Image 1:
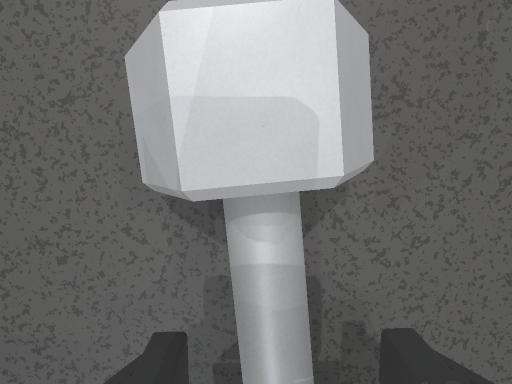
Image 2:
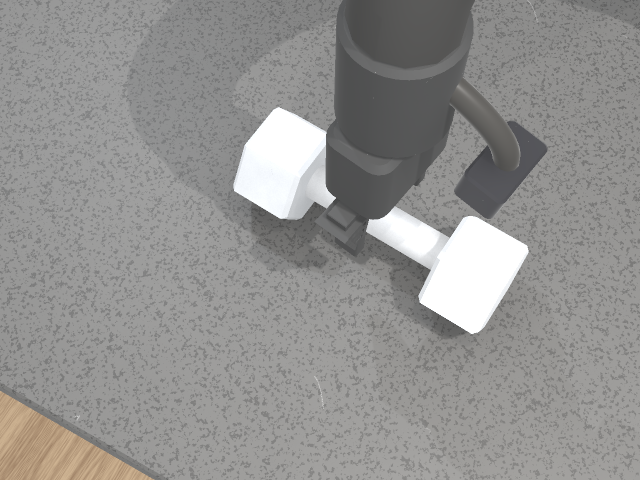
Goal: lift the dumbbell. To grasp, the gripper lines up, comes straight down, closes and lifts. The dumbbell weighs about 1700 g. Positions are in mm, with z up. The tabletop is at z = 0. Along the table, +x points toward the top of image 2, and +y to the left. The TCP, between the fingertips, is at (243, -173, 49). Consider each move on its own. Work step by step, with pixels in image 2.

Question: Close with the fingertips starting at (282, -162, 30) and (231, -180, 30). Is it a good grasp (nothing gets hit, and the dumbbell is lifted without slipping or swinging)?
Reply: Open fingertips: (361, 171) and (390, 239)
Their height above the table: 30 mm
Way in: a finger hits the dumbbell at (404, 228).
Answer: No.

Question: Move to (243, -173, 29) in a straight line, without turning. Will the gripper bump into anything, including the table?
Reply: Path of the gripper's tip: (380, 208) to (378, 222)
Height above the table: 49 mm to 29 mm
Nothing is in the way.
Answer: No.

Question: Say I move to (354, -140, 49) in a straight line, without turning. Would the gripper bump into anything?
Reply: Path of the gripper's tip: (380, 208) to (327, 65)
Height above the table: 49 mm to 49 mm
After 52 mm, a finger hits the dumbbell at (308, 166).
Answer: Yes.
